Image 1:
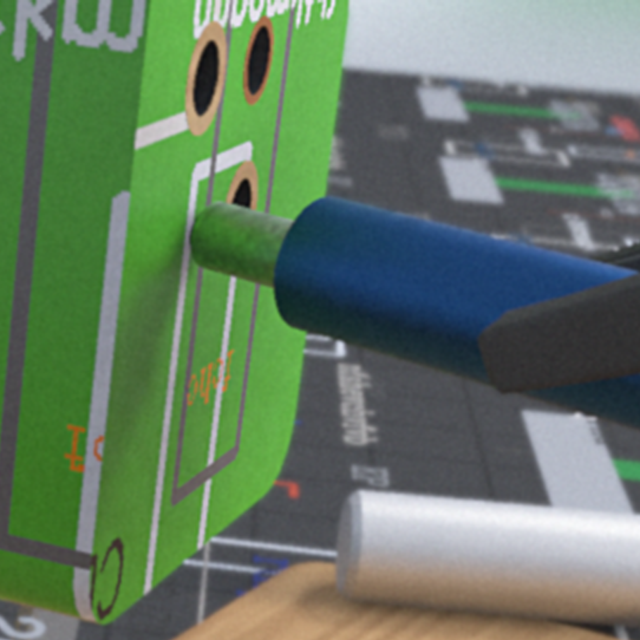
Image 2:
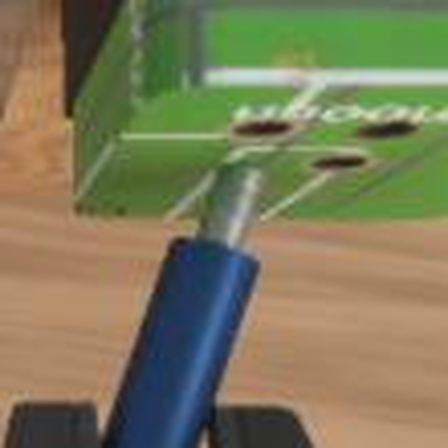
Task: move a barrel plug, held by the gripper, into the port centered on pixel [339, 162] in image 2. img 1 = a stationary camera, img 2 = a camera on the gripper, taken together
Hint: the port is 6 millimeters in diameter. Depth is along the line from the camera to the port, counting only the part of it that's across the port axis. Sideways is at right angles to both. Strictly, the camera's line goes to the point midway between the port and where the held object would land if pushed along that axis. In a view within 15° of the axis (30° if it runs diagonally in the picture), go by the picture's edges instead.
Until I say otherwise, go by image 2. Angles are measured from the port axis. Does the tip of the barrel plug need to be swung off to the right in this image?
No.
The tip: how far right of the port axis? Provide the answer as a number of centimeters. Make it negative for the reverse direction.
-1.03
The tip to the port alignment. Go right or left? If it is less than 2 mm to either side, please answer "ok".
right
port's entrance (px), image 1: [239, 213]
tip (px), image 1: [204, 233]
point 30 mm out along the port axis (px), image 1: [600, 272]
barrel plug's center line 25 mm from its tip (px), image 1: [471, 306]
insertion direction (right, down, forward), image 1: [-0.88, -0.21, 0.43]
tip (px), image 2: [244, 167]
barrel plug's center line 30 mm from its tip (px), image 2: [161, 407]
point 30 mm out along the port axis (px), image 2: [347, 419]
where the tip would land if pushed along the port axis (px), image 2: [244, 161]
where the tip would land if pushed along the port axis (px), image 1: [195, 231]
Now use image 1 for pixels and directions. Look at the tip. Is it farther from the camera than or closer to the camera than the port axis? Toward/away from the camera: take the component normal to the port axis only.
closer
